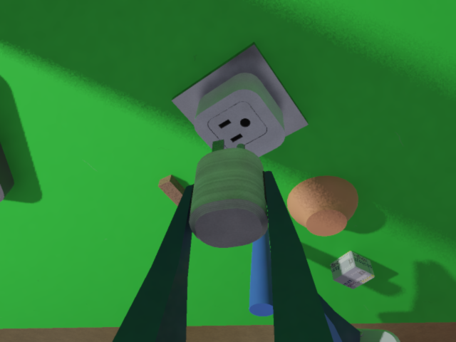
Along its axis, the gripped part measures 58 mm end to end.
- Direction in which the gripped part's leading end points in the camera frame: [0.02, -0.65, 0.76]
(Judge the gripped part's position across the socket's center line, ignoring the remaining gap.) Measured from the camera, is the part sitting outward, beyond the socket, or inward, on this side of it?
Inward
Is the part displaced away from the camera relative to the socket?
No
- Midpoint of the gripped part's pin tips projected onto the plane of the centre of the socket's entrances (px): [232, 121]
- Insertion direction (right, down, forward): [0.06, -0.65, 0.76]
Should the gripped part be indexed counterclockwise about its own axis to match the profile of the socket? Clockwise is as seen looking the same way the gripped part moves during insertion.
Yes
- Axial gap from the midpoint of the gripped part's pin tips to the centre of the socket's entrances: 27.5 mm
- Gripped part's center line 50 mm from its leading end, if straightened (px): [224, 215]
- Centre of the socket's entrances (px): [237, 127]
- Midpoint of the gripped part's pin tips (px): [230, 148]
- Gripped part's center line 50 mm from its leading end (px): [228, 215]
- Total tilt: 2.2 degrees
